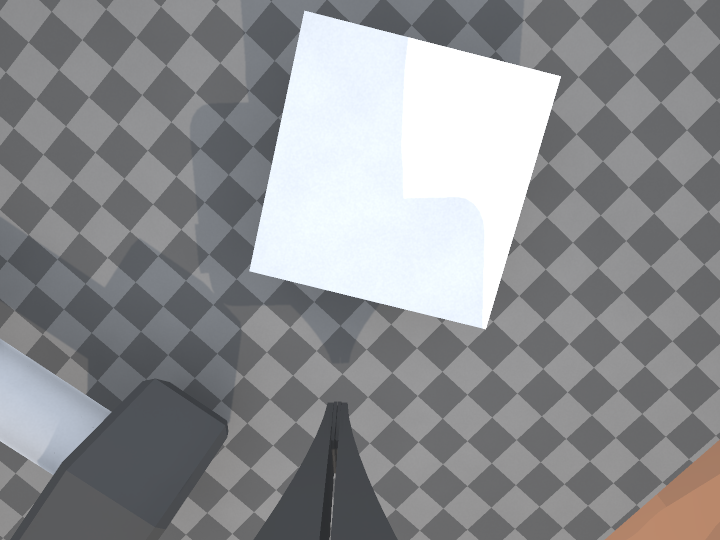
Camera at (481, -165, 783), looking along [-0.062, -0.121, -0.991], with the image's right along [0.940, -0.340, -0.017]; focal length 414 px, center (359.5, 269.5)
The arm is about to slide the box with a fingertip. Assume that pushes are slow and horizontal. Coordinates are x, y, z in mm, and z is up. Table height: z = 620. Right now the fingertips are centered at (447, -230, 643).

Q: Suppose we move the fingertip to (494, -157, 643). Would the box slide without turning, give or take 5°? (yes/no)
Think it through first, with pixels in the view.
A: The push goes from (338, 417) to (395, 177).
In the view, it goes mostly up.
The center of mass is at (395, 182).
The push's line passes through the center of mass.
Pushing up, through the center of mass, slides it with almost no turn.
Answer: yes

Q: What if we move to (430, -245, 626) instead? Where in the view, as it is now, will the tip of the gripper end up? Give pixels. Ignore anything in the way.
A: (314, 442)

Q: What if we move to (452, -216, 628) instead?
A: (340, 362)

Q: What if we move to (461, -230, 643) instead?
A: (374, 405)

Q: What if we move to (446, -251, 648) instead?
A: (356, 477)

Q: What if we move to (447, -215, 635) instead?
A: (326, 372)
